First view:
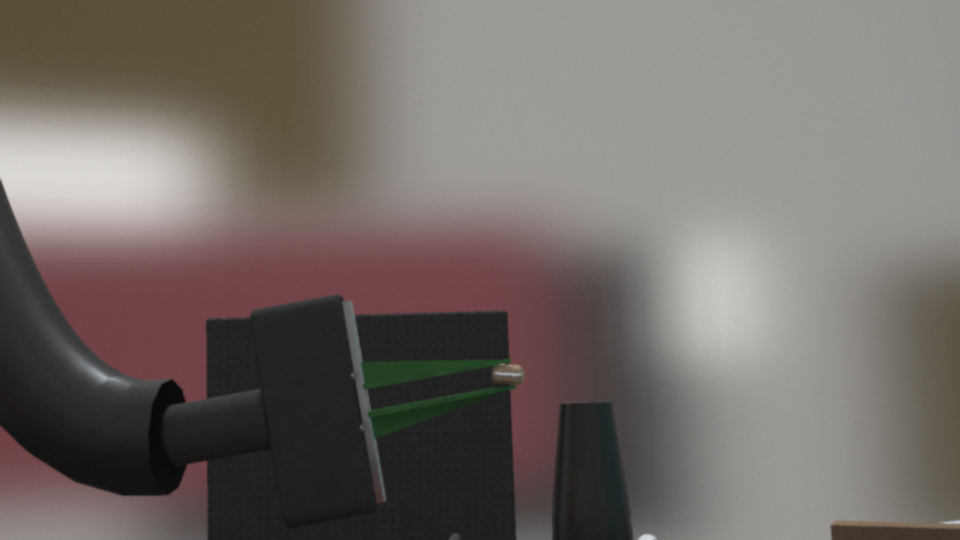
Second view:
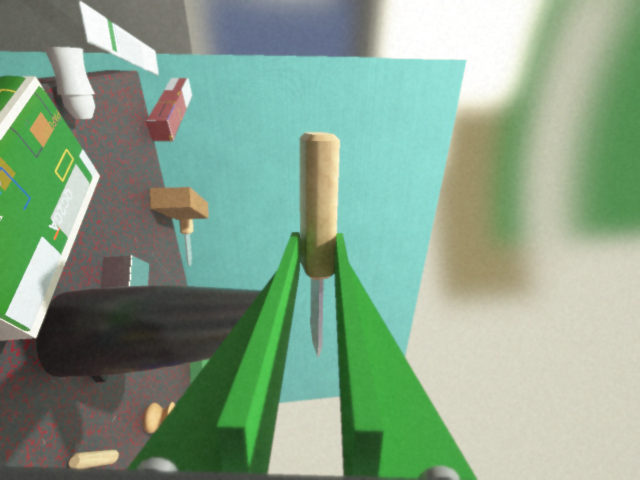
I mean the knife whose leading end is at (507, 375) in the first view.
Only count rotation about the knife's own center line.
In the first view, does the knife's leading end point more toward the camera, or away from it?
toward
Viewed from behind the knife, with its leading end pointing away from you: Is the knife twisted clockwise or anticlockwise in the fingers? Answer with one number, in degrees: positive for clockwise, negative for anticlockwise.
-14
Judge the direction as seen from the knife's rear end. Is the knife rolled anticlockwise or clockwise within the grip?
anticlockwise
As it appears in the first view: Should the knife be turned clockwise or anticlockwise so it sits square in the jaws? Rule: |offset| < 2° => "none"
anticlockwise
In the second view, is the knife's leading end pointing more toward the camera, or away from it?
away
